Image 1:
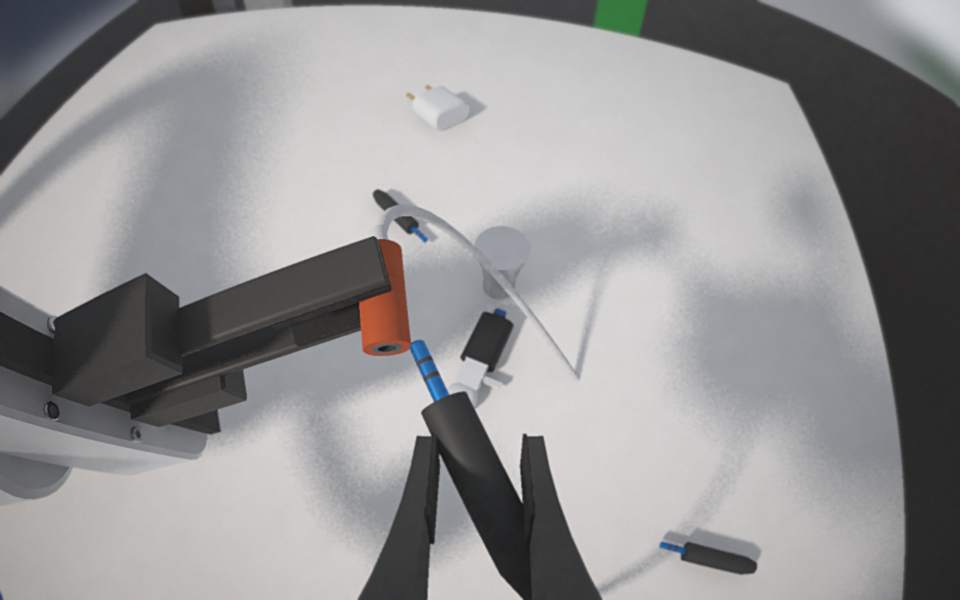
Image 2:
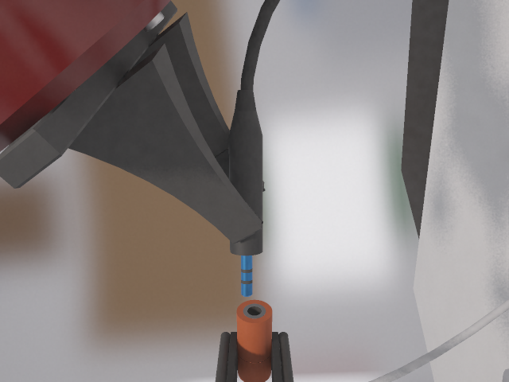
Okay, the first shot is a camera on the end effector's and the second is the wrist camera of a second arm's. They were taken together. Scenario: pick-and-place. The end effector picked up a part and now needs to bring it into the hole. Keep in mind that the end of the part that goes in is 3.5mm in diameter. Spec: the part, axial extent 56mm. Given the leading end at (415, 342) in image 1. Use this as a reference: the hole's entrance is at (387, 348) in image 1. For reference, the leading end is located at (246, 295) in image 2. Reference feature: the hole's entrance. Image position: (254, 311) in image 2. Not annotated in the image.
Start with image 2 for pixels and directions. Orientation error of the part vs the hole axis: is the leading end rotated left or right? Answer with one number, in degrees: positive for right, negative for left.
0
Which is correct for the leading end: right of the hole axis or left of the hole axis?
Left
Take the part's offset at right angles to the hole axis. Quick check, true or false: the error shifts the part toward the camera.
False
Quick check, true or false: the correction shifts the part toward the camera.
True
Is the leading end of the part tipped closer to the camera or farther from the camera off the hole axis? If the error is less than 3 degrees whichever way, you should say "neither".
Closer
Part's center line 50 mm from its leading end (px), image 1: (526, 568)
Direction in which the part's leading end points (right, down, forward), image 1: [-0.44, -0.82, 0.37]
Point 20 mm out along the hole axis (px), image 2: (254, 253)
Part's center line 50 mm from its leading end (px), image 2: (245, 131)
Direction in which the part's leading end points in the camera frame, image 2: [0.00, 0.99, 0.14]
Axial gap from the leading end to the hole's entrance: 0.5 mm
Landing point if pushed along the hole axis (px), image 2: (246, 296)
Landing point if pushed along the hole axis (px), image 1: (415, 340)
